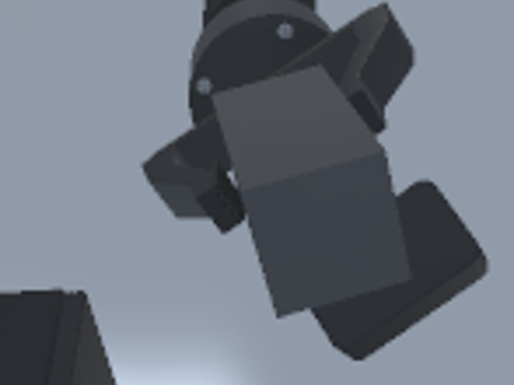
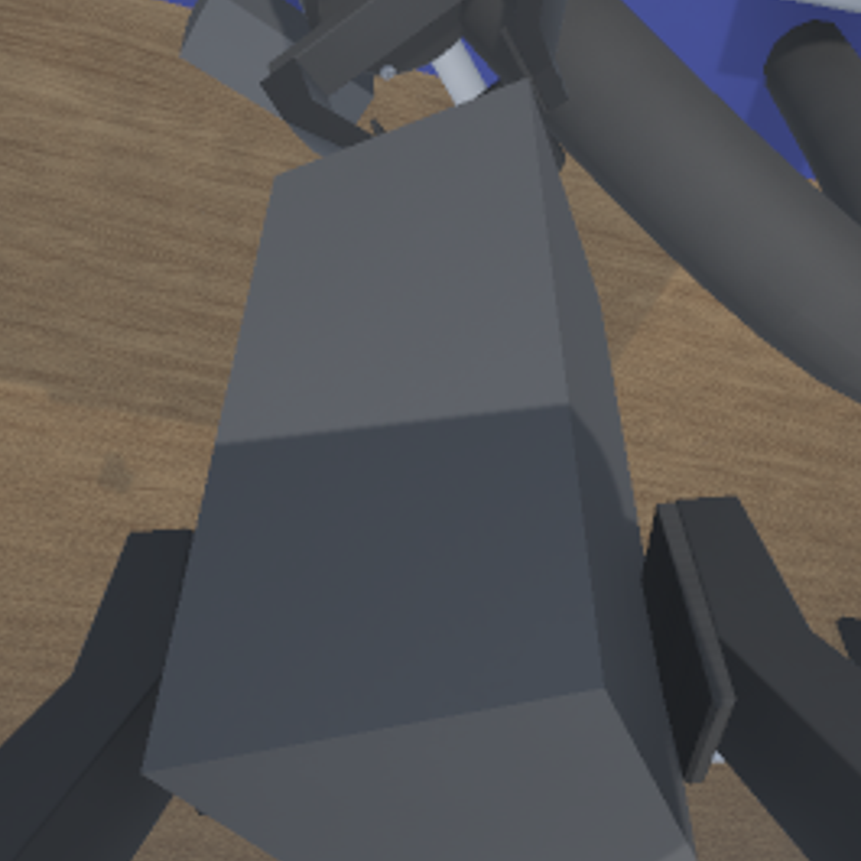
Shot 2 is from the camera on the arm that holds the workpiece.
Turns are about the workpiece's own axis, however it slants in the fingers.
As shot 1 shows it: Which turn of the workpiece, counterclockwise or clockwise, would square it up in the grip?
Counterclockwise

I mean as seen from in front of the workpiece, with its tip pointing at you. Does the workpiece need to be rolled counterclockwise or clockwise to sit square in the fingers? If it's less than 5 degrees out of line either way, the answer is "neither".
Counterclockwise

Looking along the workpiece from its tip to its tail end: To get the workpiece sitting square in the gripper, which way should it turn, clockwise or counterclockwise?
Counterclockwise

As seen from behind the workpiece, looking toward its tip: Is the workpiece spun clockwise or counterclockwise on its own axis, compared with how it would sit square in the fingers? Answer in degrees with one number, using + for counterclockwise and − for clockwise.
20.0
